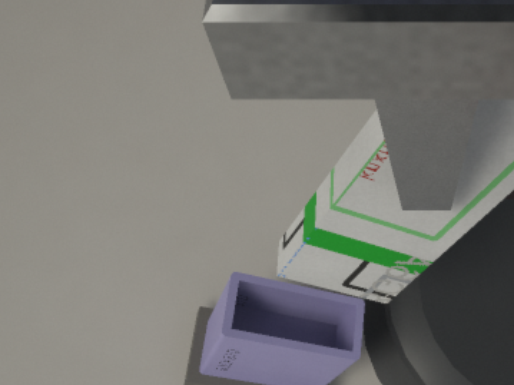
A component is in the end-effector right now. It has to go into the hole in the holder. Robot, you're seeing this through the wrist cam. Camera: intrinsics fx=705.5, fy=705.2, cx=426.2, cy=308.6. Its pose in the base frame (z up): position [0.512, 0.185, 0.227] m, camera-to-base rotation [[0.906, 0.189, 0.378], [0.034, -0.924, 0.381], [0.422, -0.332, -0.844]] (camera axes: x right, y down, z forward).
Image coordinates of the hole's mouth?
(297, 316)
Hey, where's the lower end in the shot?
(333, 274)
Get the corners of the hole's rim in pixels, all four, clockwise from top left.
(239, 280), (357, 305), (352, 351), (231, 328)
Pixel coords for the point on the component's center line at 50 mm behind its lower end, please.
(438, 159)
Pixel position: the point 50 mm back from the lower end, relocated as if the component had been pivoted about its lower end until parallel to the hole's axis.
(413, 177)
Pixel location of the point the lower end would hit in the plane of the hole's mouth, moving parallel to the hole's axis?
(307, 305)
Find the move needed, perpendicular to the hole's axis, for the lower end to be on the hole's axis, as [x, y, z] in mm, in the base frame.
[-2.6, -3.8, 0.0]
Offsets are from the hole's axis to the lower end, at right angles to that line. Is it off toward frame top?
Yes
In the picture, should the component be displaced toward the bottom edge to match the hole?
Yes
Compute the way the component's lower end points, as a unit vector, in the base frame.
[-0.11, -0.13, -0.99]
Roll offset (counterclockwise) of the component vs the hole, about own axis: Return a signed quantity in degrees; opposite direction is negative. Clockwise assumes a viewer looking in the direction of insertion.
1
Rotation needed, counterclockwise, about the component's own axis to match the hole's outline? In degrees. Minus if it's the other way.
-1
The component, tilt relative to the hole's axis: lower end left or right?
left
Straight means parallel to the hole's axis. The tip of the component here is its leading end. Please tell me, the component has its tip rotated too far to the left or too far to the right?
Too far to the left.
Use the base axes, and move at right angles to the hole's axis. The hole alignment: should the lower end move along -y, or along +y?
-y
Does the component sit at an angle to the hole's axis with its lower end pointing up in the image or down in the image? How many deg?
down, 7°
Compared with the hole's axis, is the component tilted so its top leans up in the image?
yes
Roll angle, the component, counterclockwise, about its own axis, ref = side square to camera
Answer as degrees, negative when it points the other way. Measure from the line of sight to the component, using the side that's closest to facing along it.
34
